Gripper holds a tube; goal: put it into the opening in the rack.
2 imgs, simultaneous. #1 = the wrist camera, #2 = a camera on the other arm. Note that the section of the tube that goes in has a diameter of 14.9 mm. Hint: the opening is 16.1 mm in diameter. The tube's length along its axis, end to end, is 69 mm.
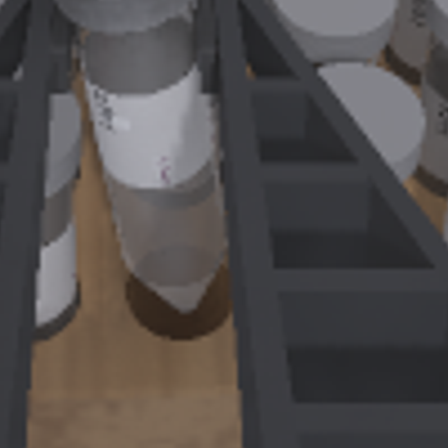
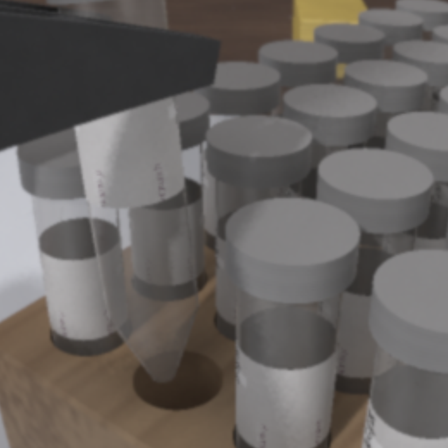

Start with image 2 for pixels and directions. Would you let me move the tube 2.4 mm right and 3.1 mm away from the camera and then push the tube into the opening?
No. Swing the tube's top 4° right and 6° toward the camera, pivoting on its bottom. Then make that move, and slide it straight in.
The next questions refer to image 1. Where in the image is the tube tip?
(185,300)
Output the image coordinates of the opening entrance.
(180,291)
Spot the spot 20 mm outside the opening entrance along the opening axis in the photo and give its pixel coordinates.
(182,205)
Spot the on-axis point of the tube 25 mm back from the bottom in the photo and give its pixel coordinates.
(164,187)
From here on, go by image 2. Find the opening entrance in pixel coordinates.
(177,379)
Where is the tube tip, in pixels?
(163,376)
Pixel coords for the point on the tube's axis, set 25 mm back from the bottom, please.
(143,243)
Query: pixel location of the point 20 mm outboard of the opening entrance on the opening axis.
(172,285)
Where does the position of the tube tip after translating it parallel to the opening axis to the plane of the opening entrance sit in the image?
(165,391)
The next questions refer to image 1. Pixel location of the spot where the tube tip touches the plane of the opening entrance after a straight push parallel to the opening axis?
(185,314)
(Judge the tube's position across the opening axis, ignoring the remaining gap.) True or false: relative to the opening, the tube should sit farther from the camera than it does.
True
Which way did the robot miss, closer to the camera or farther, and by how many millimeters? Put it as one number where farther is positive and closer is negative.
-3.8 mm
